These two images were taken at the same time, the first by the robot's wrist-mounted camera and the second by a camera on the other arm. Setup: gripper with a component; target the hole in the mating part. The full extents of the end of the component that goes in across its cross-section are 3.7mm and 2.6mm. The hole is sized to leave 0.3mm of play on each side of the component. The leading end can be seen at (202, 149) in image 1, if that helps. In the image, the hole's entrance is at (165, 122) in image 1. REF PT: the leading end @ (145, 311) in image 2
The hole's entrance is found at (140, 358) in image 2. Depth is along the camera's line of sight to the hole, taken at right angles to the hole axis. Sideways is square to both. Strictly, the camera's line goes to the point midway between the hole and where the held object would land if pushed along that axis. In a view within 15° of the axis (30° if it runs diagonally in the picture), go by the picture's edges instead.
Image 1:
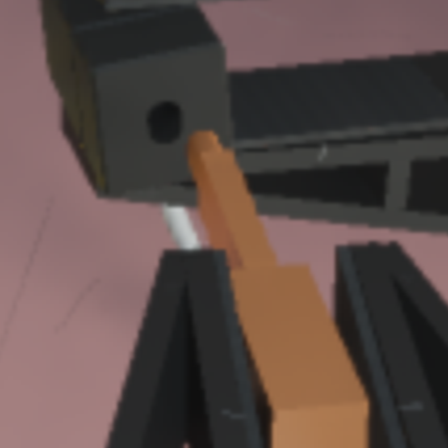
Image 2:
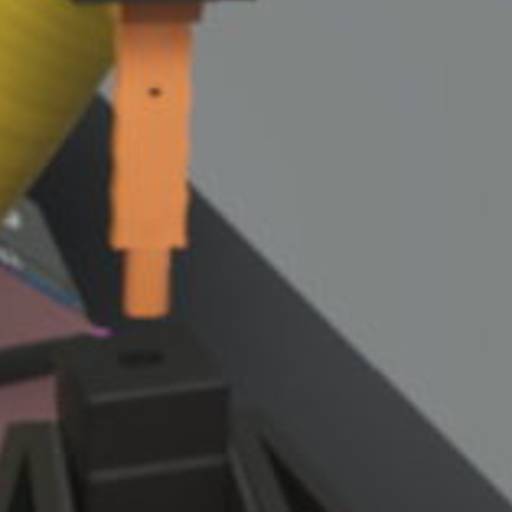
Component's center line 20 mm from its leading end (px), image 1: (249, 270)
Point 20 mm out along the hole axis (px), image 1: (232, 246)
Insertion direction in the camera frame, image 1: [-0.24, -0.46, 0.86]
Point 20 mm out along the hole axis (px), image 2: (138, 142)
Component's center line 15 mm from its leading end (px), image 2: (150, 139)
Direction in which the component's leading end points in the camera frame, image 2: [0.00, 0.95, 0.31]
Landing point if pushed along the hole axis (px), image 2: (145, 367)
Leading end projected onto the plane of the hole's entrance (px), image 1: (184, 118)
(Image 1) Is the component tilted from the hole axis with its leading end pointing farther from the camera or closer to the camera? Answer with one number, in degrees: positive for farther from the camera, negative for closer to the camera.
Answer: 5
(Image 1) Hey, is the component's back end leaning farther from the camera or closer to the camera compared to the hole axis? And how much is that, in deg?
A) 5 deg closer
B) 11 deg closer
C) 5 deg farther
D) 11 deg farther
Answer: A
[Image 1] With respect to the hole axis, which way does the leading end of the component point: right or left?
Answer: Right
